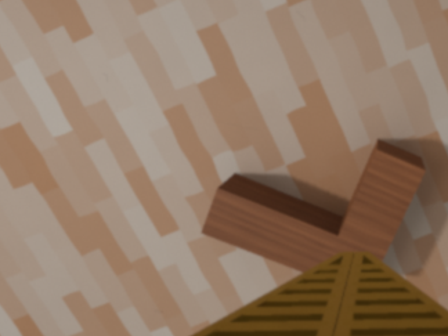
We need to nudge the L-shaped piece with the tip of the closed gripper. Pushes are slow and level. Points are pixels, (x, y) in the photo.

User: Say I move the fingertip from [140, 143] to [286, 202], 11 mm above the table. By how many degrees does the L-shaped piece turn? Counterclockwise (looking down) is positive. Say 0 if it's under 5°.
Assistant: 0
